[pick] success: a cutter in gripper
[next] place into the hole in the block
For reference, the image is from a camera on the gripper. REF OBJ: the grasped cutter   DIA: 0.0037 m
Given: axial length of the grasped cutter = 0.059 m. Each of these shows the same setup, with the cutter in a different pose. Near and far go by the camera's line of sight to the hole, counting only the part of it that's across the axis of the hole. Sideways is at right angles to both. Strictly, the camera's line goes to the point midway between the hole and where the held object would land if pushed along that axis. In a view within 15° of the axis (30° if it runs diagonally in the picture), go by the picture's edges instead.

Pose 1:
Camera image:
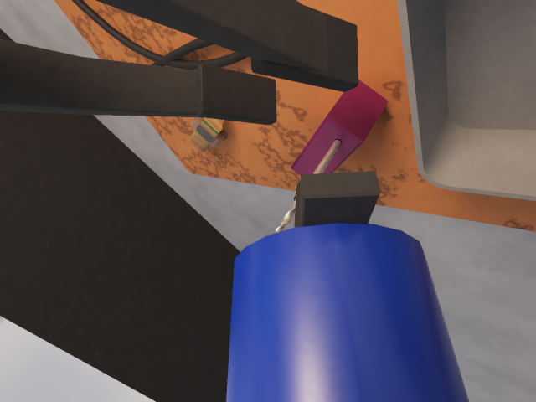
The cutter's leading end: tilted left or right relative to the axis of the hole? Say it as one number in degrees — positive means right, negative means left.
0

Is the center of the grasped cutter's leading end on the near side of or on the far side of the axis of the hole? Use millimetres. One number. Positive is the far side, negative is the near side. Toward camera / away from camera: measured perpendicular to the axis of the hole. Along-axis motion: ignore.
0.0

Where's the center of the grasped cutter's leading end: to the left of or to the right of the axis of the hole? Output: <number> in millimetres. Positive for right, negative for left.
0.0

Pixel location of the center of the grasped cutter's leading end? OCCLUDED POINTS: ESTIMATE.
(338, 142)

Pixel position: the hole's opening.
(338, 141)

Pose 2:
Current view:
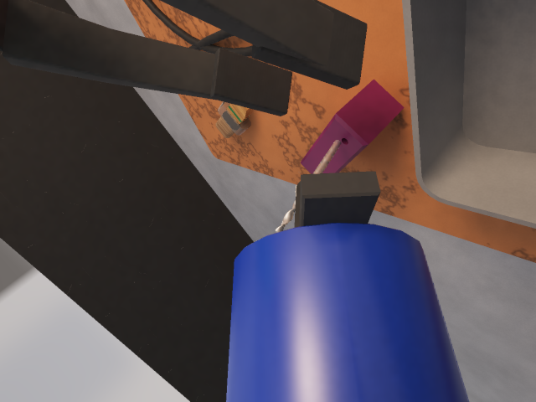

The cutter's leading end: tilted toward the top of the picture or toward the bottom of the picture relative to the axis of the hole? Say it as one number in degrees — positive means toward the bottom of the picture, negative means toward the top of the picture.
-10

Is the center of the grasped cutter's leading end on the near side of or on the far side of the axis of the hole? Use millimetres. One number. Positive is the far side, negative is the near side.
1.0

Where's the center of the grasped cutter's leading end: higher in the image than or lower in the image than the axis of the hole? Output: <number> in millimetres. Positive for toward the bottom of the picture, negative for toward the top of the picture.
-2.0

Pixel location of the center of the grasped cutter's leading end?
(338, 142)

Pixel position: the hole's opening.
(344, 141)

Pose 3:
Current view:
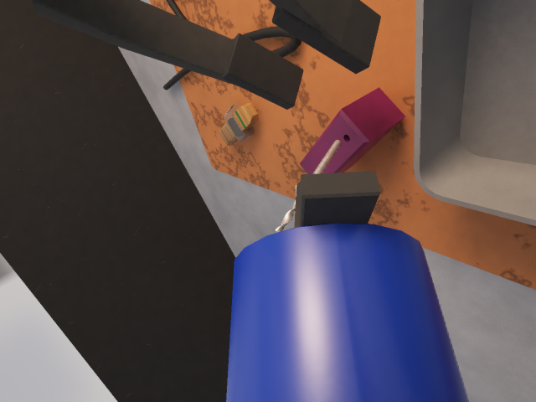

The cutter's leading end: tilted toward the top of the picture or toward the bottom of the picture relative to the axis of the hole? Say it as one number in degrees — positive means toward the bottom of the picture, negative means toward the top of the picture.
-18

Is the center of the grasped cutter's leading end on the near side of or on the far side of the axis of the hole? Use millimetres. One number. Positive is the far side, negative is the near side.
-1.0

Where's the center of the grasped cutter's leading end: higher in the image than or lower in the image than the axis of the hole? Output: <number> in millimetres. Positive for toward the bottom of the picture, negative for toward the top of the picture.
-0.7

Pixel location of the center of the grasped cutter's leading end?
(338, 142)

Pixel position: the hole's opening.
(346, 138)
